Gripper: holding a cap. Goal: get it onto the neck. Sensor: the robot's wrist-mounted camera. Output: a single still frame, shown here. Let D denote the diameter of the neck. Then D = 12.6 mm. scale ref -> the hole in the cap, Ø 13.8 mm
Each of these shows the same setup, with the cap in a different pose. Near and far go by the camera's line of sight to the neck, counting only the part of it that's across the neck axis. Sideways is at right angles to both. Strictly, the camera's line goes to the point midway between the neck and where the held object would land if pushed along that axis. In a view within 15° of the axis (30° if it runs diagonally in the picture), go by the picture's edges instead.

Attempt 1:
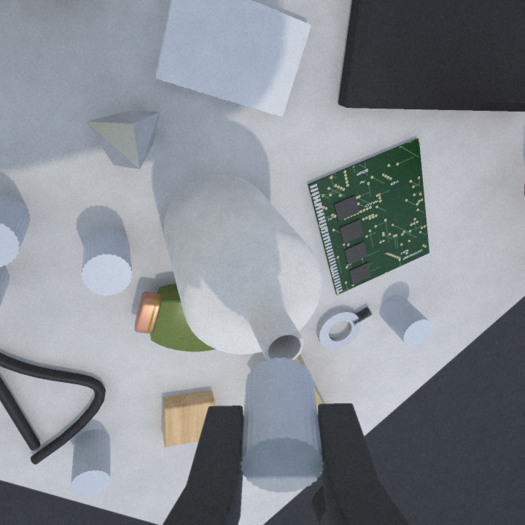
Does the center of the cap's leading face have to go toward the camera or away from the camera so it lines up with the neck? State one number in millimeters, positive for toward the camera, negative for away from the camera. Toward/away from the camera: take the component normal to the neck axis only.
0.6
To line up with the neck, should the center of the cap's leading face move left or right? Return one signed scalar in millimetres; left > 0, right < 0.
-5.7
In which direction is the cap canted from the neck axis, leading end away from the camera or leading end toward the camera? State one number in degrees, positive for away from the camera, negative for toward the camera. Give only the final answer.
8
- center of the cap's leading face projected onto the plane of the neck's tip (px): (268, 359)

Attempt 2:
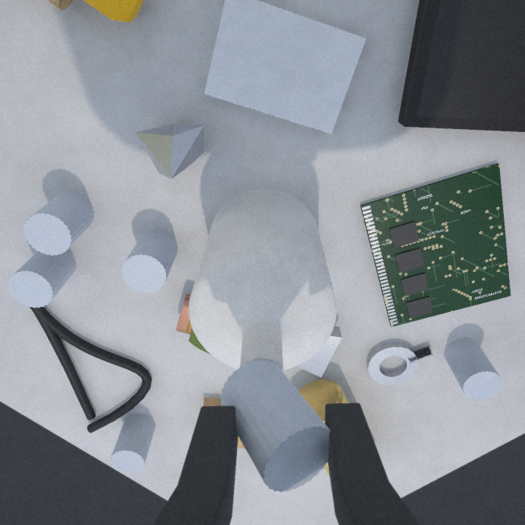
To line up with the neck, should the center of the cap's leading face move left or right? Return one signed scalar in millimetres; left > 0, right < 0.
-2.5
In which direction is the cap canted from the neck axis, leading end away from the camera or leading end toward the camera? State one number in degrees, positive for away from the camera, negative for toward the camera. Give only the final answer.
3
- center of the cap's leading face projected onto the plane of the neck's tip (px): (252, 374)

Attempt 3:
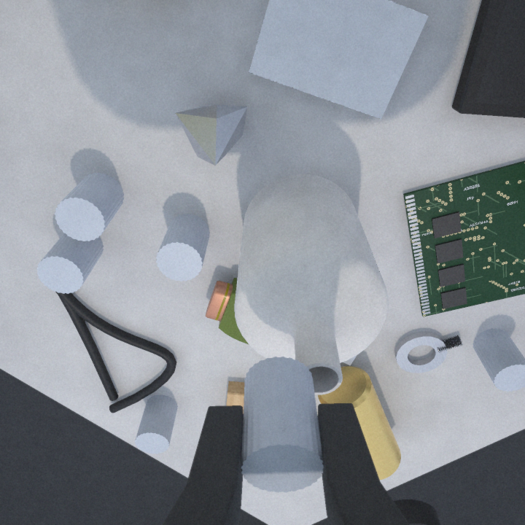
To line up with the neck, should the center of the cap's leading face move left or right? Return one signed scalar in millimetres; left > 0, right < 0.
-11.3
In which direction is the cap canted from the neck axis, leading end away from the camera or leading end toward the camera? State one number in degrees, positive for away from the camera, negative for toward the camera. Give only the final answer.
-1
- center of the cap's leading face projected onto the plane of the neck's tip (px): (278, 380)

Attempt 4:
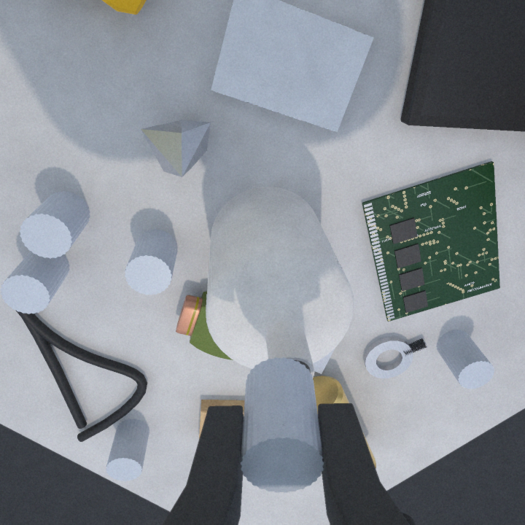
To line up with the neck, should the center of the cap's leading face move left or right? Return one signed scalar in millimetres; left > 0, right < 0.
-4.1
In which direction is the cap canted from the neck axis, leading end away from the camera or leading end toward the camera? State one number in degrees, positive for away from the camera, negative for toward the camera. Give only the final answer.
1
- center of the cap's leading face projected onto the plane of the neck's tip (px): (278, 375)

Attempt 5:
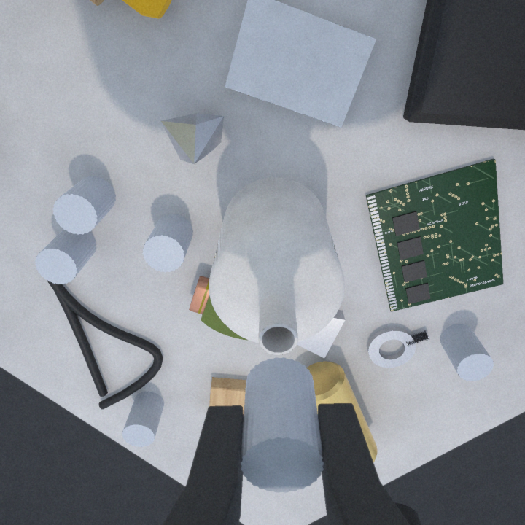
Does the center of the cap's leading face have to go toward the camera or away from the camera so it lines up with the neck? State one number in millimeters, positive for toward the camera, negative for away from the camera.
0.0
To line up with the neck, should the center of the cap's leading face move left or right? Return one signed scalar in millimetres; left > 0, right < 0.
0.0
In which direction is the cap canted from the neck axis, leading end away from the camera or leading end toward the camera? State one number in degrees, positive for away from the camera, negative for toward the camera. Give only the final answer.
0
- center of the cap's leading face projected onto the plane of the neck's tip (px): (278, 339)

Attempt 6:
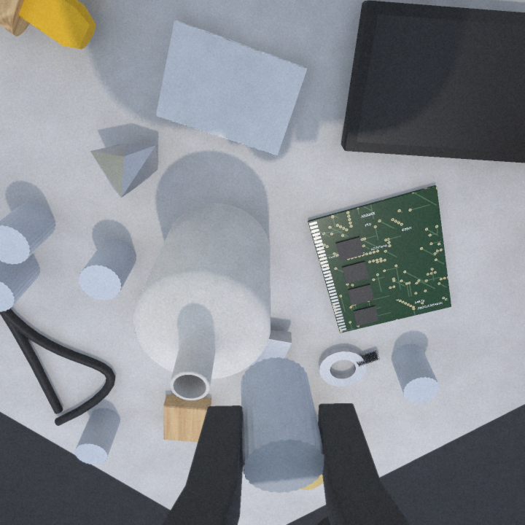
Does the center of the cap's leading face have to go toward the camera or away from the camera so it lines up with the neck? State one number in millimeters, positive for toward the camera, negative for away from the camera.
-16.4
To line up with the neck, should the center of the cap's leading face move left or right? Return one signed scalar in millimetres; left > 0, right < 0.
24.7
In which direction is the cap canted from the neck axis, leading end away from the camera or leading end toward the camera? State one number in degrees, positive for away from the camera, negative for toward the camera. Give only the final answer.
1
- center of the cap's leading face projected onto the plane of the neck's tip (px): (274, 354)

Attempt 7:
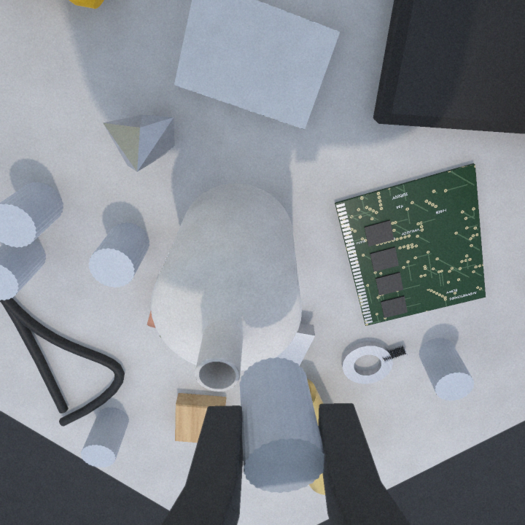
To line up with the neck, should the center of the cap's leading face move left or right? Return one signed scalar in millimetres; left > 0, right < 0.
15.6
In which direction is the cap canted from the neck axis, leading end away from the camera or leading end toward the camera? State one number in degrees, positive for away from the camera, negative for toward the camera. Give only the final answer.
1
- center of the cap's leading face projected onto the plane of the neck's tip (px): (273, 378)

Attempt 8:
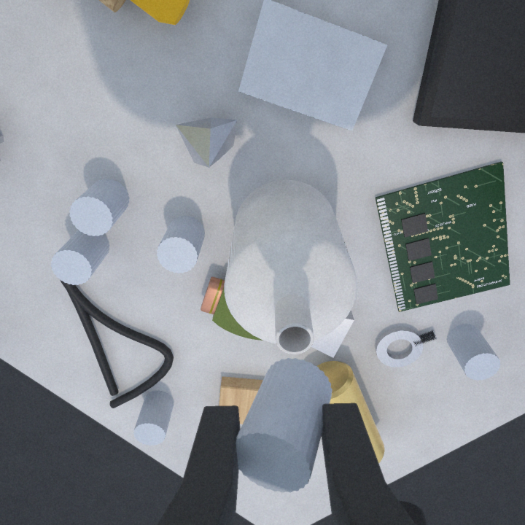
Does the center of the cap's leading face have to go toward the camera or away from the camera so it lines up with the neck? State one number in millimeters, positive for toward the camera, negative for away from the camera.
-2.1
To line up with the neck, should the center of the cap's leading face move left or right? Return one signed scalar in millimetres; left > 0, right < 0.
-0.1
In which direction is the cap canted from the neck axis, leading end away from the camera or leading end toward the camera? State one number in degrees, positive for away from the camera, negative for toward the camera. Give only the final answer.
2
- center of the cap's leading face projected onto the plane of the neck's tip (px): (294, 334)
